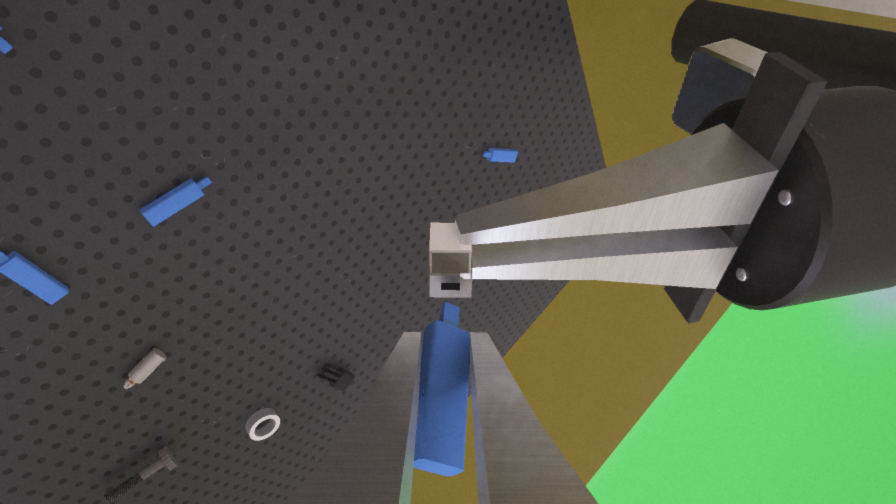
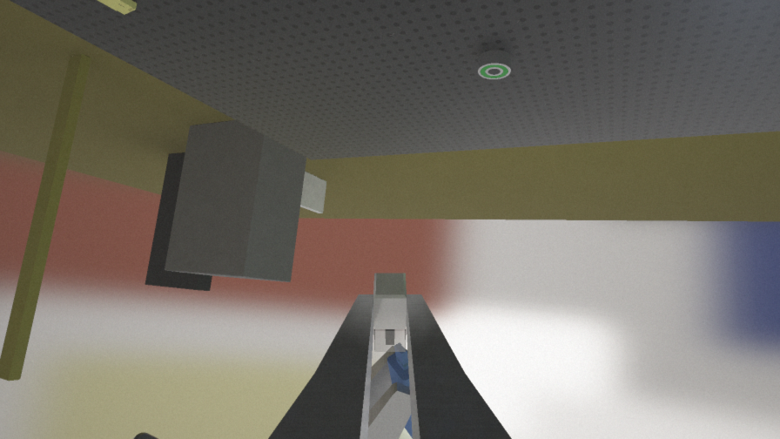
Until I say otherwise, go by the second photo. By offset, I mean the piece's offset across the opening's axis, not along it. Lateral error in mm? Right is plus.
4 mm

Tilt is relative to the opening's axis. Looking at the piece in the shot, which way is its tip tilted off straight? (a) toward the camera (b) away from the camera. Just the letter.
a

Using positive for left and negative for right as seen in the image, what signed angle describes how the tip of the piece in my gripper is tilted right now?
7.2°

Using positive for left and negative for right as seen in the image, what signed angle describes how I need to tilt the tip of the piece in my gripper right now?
-7.2°

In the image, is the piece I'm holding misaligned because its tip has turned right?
No
